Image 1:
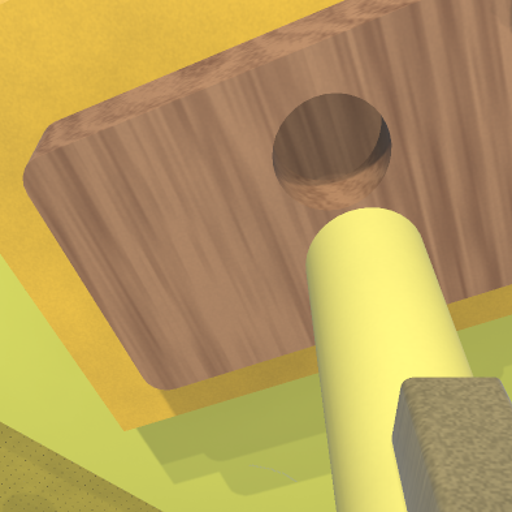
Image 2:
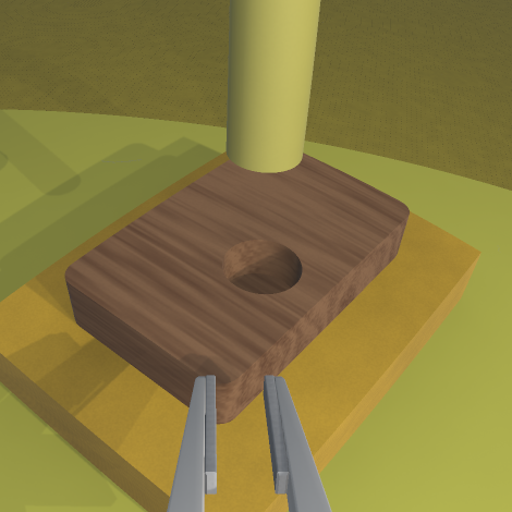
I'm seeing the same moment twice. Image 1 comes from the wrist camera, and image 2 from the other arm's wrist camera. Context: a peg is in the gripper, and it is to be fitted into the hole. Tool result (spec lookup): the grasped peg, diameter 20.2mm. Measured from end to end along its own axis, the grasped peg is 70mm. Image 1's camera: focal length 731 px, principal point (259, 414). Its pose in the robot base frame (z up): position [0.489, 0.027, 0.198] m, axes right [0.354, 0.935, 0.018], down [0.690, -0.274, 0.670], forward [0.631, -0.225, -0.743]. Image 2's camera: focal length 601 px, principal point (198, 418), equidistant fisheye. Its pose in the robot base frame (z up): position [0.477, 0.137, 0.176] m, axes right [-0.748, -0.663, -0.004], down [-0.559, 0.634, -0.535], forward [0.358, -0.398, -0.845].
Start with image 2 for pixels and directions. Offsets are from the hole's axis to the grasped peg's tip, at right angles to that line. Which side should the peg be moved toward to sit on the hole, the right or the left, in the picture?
right
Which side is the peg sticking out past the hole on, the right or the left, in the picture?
left
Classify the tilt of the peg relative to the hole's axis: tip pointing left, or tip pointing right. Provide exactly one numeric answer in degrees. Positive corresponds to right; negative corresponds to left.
0
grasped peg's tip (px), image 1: (365, 263)
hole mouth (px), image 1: (331, 154)
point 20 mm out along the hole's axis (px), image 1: (341, 197)
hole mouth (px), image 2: (262, 265)
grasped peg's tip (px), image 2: (264, 151)
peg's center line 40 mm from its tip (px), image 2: (274, 11)
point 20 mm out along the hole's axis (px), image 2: (267, 215)
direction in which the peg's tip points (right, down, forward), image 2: [0.01, 0.54, 0.84]
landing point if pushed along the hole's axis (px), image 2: (254, 265)
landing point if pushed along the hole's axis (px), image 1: (340, 161)
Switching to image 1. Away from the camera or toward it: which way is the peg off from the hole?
away
